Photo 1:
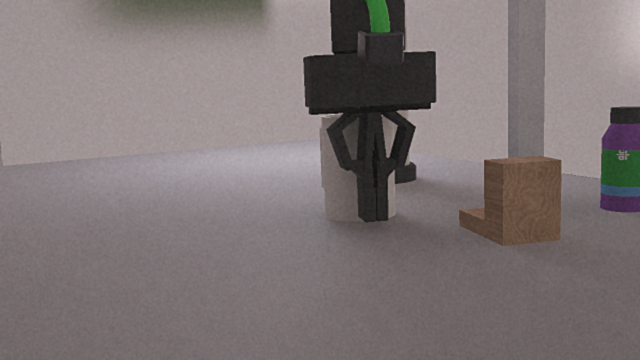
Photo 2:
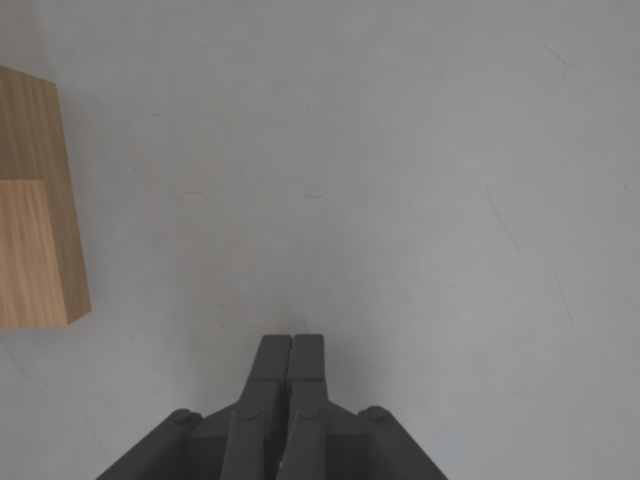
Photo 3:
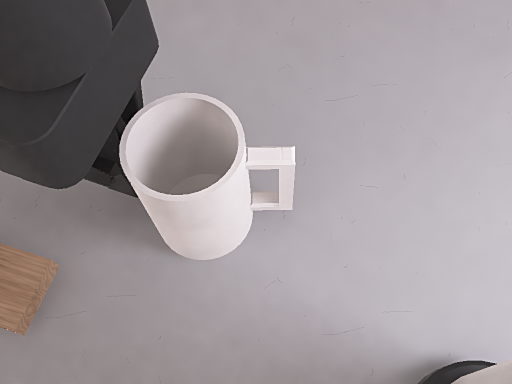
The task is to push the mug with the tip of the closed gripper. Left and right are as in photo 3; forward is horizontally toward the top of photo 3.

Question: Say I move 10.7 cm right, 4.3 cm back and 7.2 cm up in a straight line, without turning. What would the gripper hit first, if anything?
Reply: The mug
